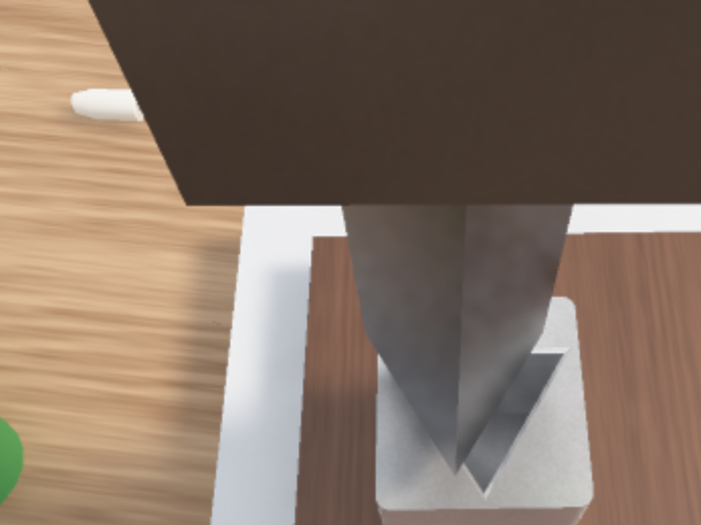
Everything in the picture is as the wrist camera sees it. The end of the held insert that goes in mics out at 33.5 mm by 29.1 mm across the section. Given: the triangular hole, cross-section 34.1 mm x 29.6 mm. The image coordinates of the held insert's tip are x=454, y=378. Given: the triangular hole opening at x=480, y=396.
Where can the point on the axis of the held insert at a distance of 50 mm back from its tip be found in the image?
x=460, y=163
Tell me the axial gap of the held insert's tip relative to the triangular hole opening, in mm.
6.7 mm
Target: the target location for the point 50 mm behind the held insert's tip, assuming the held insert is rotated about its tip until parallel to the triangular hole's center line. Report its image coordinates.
x=460, y=163
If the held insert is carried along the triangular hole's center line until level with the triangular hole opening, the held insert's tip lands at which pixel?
x=453, y=395
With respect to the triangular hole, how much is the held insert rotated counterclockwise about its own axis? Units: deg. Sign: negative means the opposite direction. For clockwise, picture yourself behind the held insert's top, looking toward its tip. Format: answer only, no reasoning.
-0.9
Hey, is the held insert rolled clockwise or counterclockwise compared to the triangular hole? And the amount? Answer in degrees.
clockwise, 0.9°
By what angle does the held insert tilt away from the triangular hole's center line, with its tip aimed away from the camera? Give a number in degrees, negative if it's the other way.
0.0
